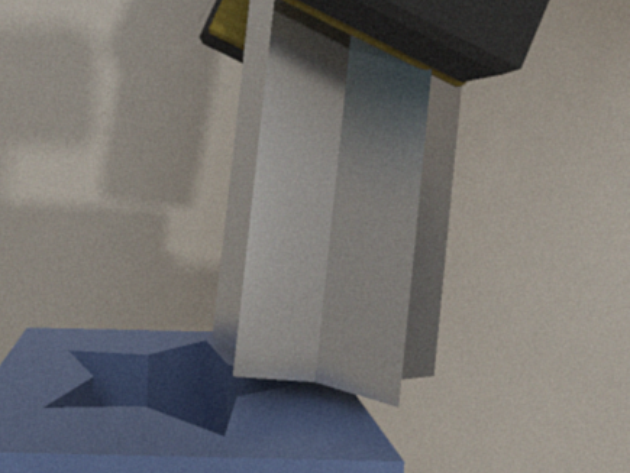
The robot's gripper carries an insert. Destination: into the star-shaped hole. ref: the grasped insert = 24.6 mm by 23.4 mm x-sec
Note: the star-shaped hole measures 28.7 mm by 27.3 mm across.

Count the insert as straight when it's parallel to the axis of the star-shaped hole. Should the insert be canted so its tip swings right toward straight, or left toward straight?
Right

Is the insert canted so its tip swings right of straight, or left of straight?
Left

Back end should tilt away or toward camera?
toward

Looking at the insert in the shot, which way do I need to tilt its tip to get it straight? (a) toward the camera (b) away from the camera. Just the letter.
b

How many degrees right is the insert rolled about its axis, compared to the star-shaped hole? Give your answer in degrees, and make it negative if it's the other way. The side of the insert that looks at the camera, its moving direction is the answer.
4

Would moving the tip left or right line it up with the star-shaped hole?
Left

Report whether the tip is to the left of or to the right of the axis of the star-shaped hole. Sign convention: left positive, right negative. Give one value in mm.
-15.7

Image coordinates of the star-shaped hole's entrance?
[170, 378]

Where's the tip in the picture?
[317, 364]

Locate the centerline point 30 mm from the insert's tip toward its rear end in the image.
[346, 88]

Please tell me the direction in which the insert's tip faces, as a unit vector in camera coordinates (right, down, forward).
[-0.12, 0.99, -0.05]

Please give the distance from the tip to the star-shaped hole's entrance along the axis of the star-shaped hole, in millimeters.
2.0 mm

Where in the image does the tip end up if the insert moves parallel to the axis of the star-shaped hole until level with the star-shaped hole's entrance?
[317, 382]

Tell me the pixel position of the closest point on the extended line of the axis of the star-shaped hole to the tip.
[170, 360]

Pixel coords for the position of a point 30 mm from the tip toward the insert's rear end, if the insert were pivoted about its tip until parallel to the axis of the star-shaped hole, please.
[323, 85]
